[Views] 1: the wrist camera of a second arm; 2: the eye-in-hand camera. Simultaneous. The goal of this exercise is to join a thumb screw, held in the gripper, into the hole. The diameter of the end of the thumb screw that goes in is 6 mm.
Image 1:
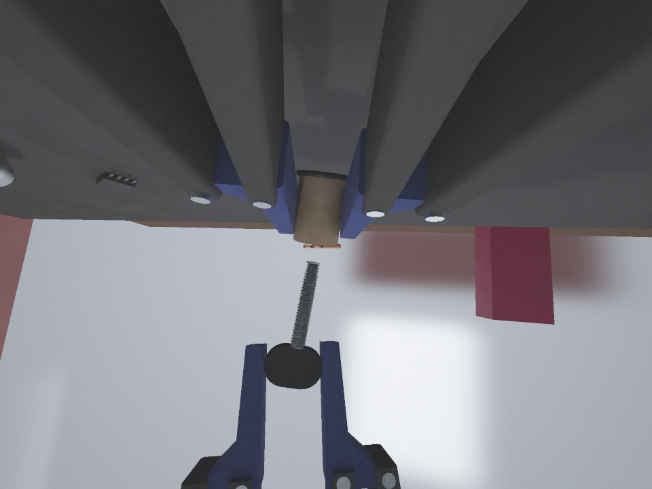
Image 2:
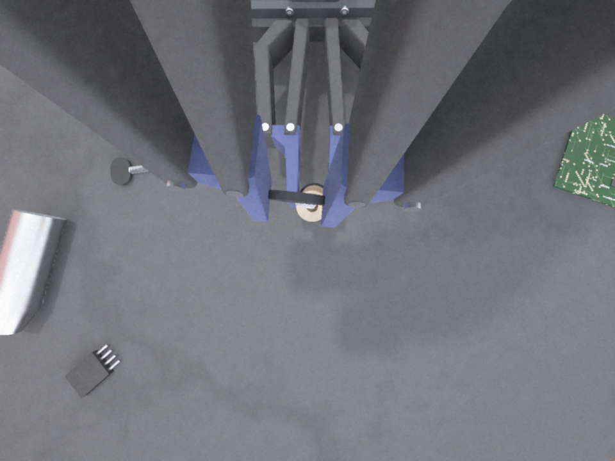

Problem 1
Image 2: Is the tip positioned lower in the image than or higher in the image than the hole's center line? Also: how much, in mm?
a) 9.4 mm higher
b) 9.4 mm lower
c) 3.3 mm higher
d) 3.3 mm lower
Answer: c
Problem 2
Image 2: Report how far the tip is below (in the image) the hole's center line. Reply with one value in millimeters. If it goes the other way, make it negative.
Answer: -3.3
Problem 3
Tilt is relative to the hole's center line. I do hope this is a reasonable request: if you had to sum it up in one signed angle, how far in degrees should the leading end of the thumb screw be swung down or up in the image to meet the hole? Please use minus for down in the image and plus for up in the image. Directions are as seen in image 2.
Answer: +13°
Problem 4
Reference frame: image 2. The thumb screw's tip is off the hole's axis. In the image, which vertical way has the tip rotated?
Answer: Down
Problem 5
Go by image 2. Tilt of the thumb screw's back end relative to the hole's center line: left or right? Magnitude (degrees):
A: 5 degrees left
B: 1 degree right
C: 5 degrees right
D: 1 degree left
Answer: A
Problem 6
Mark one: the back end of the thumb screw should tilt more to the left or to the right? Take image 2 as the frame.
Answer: right
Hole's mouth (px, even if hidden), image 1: [315, 240]
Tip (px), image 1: [313, 262]
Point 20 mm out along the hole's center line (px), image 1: [310, 287]
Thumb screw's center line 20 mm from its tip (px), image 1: [304, 311]
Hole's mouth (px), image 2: [311, 206]
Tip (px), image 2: [311, 203]
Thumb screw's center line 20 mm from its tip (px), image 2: [305, 201]
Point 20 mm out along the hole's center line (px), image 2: [309, 213]
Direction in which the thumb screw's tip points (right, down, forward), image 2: [0.15, -0.05, 0.99]
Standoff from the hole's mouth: 8.0 mm
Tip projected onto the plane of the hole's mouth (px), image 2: [312, 200]
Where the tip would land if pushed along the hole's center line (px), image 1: [315, 242]
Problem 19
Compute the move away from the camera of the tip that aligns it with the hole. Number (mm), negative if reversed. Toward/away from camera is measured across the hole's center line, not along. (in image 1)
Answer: 3.3
